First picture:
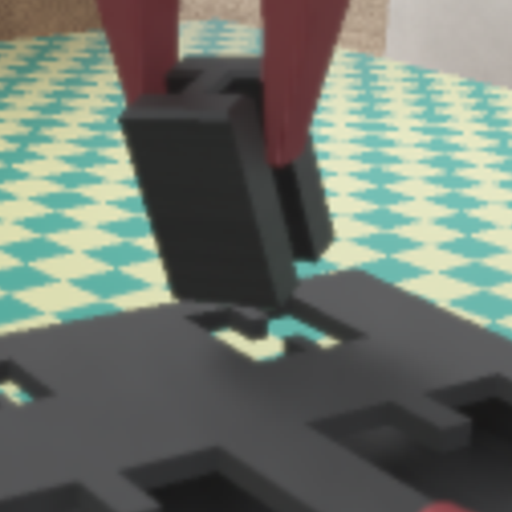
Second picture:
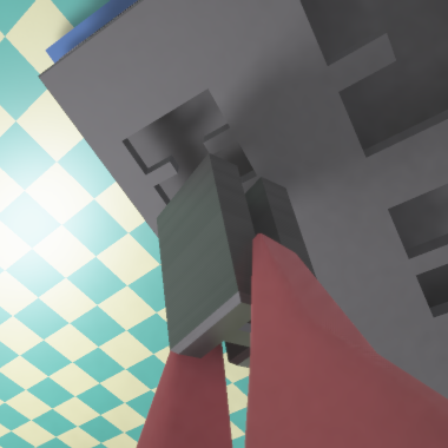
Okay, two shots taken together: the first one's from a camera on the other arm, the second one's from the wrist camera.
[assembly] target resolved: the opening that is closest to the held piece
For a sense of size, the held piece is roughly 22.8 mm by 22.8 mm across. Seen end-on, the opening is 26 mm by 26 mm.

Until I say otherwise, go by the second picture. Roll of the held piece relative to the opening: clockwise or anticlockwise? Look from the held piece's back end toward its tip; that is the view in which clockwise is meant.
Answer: Anticlockwise
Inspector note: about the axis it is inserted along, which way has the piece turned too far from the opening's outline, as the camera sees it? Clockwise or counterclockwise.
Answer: counterclockwise
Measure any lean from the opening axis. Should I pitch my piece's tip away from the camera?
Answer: Yes.
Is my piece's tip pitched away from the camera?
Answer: No.
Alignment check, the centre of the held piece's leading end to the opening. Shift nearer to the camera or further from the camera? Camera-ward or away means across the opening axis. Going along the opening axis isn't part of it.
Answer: Nearer
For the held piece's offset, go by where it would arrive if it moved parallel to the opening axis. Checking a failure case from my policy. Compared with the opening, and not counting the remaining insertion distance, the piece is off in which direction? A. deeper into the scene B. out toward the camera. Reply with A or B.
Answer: A
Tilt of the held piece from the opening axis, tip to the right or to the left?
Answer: Left
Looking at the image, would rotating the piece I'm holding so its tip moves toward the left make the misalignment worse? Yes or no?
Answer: Yes
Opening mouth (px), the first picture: (276, 326)
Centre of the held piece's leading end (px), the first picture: (256, 273)
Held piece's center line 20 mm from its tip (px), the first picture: (230, 178)
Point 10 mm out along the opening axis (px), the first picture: (278, 276)
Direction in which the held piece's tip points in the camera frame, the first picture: [0.15, 0.82, 0.54]
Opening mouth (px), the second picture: (190, 158)
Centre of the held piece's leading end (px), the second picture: (219, 199)
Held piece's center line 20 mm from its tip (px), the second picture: (233, 263)
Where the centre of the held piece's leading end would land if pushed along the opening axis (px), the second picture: (220, 176)
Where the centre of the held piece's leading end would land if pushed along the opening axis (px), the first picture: (253, 341)
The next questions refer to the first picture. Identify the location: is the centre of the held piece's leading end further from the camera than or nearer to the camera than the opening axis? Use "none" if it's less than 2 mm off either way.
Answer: Nearer
